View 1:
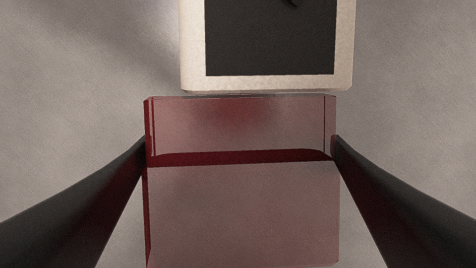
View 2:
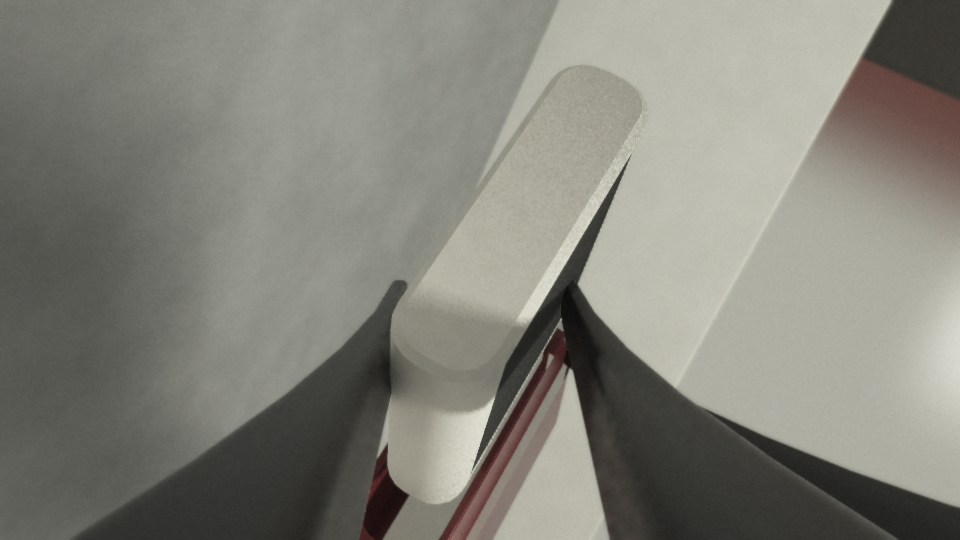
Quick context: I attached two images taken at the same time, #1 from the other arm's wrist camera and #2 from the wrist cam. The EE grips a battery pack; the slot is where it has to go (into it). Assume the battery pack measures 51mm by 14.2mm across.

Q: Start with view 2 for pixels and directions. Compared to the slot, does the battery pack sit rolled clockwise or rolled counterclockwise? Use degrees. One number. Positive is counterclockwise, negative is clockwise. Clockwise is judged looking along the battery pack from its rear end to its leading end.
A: -0.2
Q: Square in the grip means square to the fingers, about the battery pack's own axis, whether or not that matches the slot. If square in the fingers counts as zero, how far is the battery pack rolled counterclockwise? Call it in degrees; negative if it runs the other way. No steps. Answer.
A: -29.1
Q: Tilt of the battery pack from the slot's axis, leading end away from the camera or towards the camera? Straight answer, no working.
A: away
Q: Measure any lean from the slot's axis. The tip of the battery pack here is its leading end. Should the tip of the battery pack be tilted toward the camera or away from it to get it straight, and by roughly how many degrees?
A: Toward the camera, 2.4°
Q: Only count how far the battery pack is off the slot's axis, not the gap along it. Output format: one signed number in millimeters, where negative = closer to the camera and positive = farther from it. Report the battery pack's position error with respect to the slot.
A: 7.3
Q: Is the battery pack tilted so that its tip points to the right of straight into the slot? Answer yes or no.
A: no
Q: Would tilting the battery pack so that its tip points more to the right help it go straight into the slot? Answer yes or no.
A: yes
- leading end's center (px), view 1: (266, 89)
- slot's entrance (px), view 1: (239, 96)
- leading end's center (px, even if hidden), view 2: (484, 375)
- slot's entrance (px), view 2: (461, 417)
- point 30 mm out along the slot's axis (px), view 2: (460, 343)
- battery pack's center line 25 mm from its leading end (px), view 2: (499, 317)
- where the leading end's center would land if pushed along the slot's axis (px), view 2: (483, 379)
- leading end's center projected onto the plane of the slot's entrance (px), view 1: (266, 95)
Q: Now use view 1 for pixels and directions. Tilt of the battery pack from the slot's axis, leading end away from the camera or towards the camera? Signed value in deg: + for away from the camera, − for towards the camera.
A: +5.1
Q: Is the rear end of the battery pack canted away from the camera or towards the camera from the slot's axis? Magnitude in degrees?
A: 5.1° towards
